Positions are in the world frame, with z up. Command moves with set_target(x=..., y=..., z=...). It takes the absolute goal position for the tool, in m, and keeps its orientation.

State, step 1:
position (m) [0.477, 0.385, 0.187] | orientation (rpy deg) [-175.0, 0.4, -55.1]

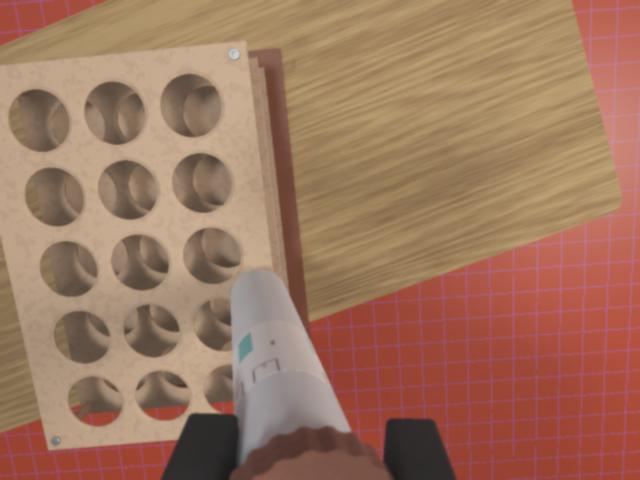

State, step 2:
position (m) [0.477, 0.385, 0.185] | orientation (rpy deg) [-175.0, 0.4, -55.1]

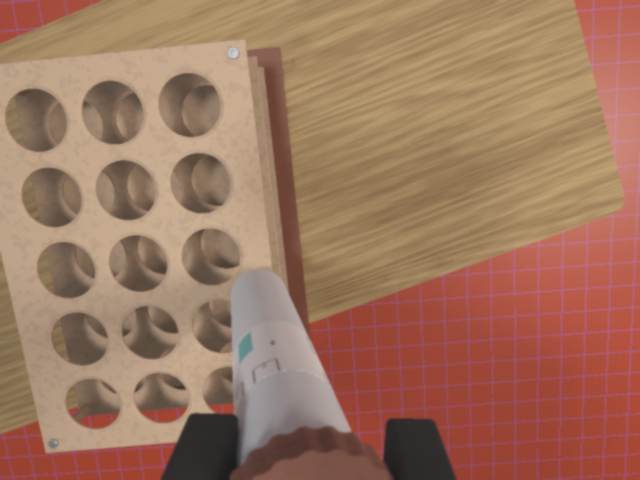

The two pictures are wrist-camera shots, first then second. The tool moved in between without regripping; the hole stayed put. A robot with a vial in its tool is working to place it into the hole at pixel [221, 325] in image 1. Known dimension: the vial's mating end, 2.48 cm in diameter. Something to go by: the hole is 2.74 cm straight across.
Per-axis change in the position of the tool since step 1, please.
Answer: [0.000, 0.000, -0.002]
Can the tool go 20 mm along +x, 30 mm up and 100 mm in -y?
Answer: set_target(x=0.497, y=0.285, z=0.215)
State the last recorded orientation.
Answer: [-175.0, 0.4, -55.1]
